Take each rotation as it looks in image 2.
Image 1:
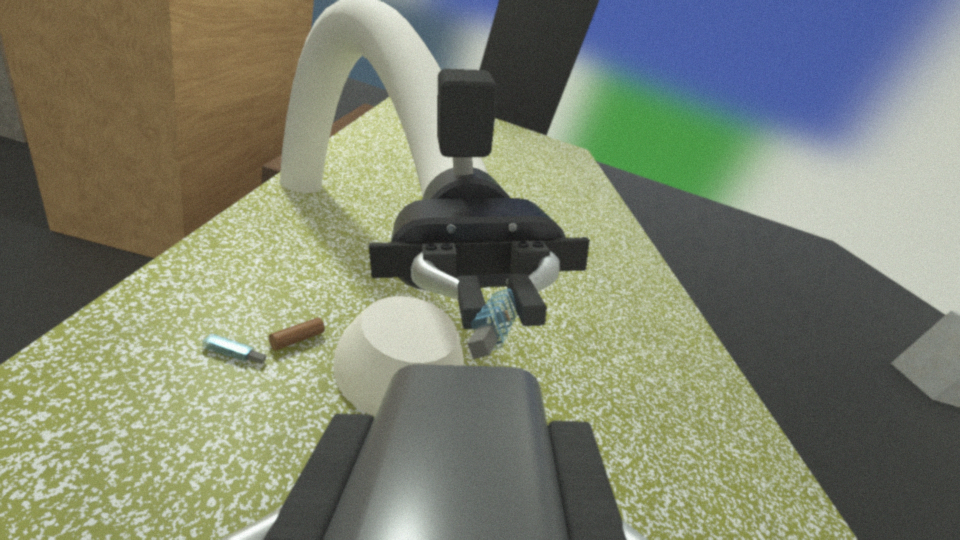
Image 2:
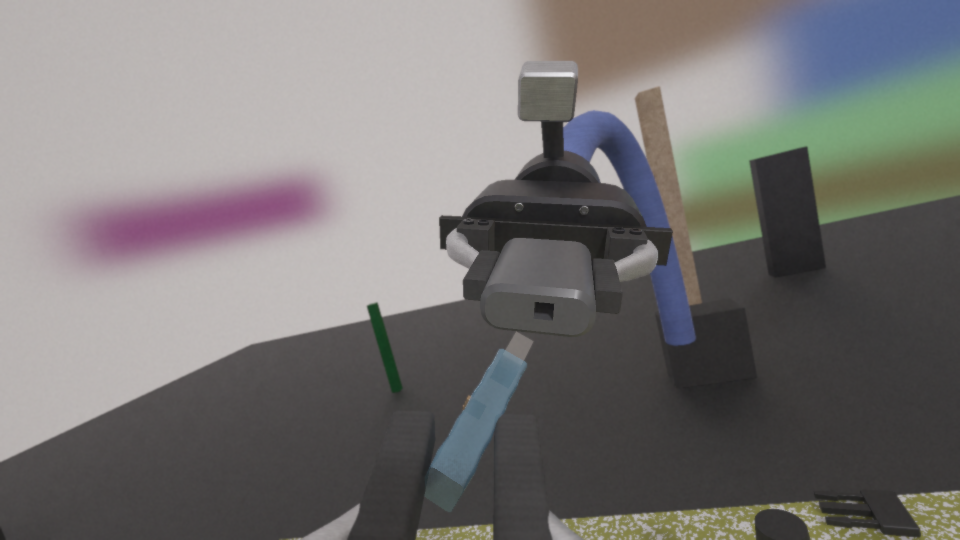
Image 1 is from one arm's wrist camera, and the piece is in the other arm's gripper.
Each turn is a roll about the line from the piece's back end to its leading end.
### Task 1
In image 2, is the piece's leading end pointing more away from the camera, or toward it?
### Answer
Away

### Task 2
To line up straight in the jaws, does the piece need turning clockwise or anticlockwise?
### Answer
Anticlockwise
